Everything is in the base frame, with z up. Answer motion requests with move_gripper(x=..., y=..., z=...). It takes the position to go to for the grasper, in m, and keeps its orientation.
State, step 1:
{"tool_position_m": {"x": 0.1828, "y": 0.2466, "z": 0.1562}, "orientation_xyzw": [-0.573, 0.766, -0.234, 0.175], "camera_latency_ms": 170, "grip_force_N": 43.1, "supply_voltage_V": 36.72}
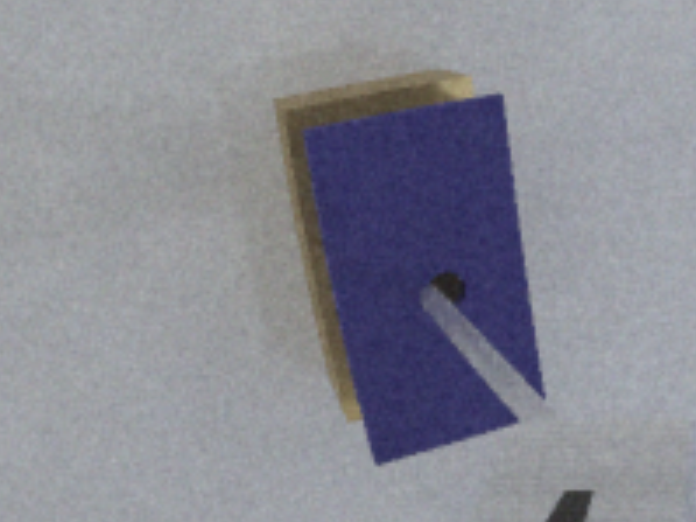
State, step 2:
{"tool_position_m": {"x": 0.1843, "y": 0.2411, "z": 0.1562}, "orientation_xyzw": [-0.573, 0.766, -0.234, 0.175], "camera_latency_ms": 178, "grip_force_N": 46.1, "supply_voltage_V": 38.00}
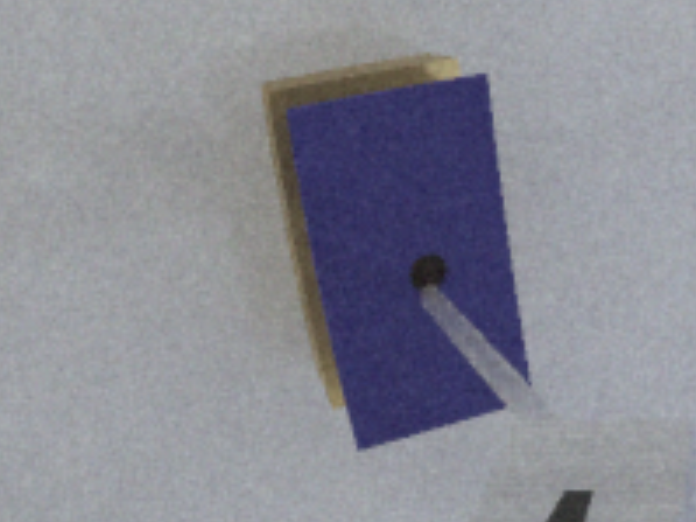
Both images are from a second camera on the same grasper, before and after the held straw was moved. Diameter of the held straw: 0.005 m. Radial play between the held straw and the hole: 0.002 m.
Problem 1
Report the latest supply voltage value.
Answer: 38.00 V

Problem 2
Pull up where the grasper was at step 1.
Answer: {"x": 0.1828, "y": 0.2466, "z": 0.1562}

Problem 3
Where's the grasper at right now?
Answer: {"x": 0.1843, "y": 0.2411, "z": 0.1562}
